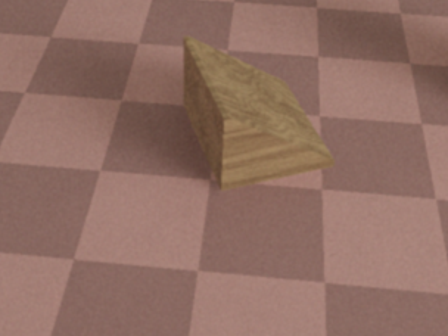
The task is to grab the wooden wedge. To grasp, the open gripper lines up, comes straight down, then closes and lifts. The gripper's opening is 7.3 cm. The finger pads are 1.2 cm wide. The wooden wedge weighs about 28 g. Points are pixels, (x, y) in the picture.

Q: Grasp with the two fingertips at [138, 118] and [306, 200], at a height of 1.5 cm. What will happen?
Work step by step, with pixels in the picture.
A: Way in: clear.
The fingers overlap it by 2.1 cm from their tips.
They meet a corner or a slope.
That's too steep for friction to hold.
Answer: It slips out as the fingers close.
